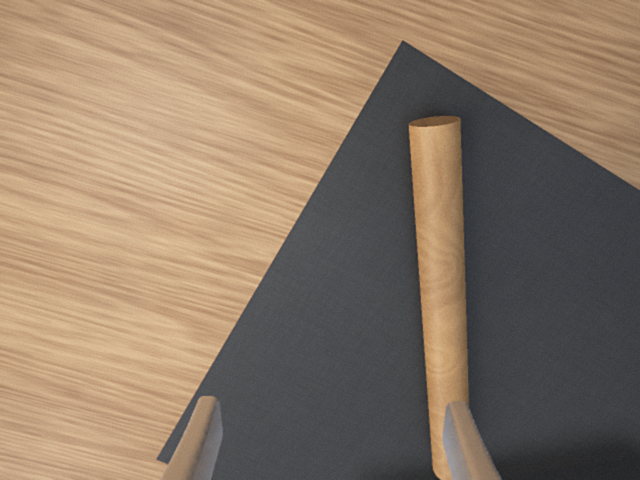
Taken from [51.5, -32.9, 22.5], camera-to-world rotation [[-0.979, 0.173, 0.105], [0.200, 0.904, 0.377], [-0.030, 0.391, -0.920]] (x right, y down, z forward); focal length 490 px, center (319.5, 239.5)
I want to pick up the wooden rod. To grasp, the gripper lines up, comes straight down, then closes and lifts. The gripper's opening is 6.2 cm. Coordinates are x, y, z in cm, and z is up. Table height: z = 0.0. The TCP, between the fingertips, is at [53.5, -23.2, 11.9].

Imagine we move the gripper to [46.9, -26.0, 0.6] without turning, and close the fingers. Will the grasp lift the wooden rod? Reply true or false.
true

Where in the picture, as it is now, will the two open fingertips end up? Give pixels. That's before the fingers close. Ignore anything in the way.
[395, 171] and [533, 172]

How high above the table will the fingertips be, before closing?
0.6 cm
